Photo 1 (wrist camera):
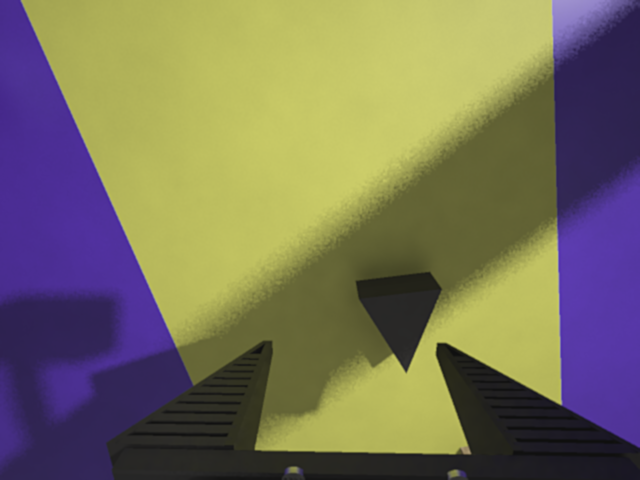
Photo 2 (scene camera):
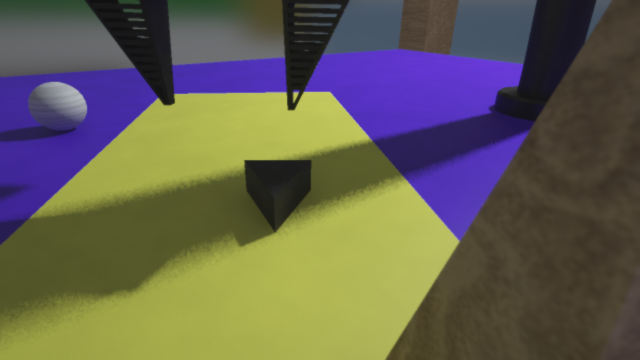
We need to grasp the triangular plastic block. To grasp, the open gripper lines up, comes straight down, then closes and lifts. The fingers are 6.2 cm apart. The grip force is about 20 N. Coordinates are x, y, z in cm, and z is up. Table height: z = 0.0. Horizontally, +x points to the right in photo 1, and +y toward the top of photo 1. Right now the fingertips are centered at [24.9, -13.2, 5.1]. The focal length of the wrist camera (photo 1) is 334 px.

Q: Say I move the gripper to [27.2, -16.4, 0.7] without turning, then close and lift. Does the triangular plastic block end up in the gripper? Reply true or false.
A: true
